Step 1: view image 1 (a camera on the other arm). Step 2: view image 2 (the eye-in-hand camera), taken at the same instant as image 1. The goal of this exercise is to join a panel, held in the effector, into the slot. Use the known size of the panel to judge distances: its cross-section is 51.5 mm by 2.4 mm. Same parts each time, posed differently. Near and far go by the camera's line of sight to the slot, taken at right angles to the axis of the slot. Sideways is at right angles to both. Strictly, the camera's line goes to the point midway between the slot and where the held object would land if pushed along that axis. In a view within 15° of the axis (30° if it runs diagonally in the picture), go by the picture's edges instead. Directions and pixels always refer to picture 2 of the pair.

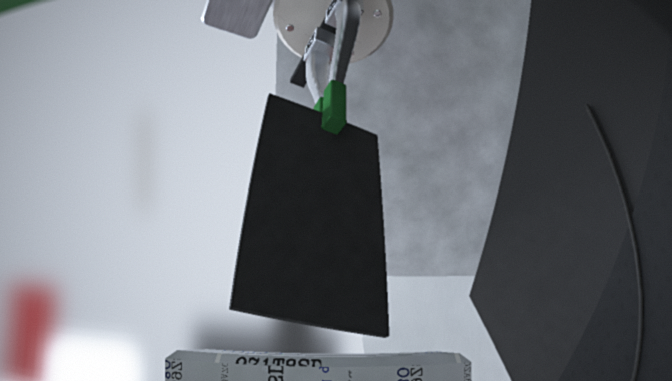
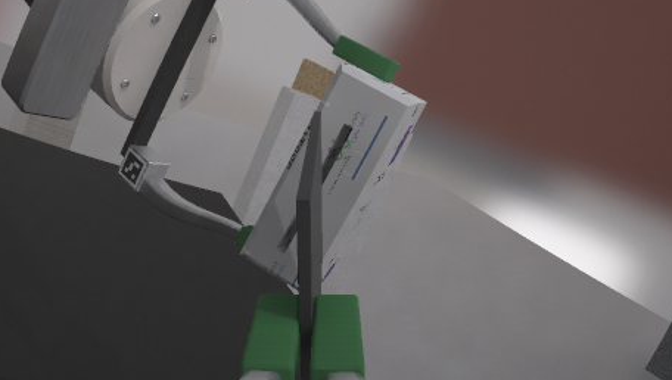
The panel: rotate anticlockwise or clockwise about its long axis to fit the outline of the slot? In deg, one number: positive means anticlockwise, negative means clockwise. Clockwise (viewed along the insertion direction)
-27.6

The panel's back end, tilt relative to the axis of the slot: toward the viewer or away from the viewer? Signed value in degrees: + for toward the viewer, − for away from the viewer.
7.7

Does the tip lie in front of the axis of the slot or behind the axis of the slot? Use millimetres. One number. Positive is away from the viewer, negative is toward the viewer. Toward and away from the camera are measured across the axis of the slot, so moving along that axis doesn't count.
-5.0

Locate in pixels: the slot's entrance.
(313,191)

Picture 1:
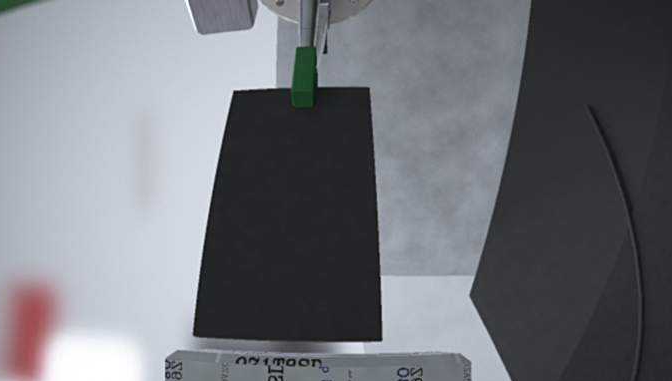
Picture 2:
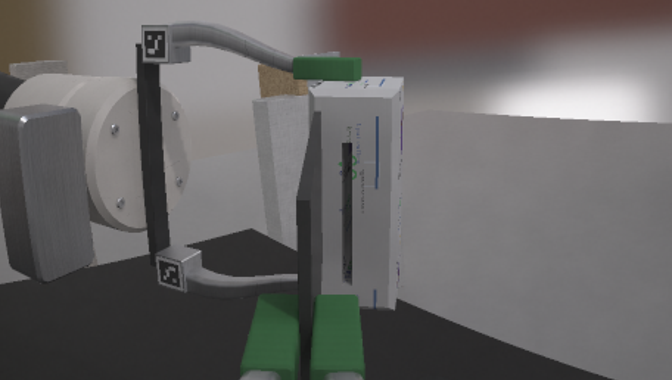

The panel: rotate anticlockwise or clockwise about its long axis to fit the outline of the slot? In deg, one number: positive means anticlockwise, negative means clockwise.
0.0

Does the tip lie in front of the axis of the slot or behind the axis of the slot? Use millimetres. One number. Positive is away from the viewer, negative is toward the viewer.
-6.8

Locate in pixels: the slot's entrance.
(347,217)

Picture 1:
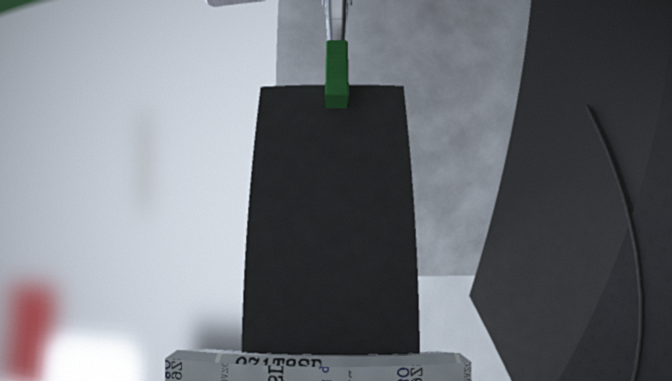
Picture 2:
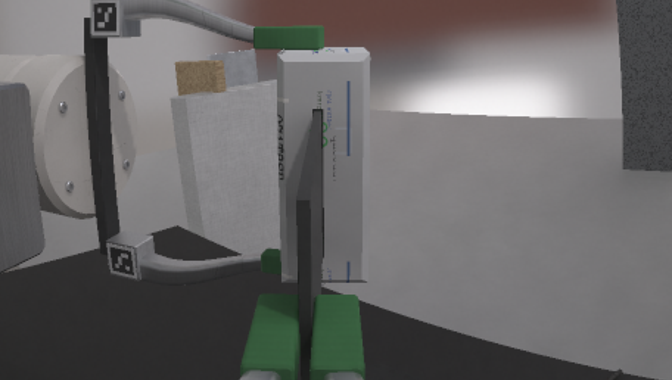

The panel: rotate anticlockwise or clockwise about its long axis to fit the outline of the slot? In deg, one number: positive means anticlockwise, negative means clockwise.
0.0

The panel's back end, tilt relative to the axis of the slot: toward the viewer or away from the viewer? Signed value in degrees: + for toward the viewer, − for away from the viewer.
0.0

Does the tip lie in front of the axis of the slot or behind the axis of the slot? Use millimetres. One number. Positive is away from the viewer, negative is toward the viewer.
0.1

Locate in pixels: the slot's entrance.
(318,186)
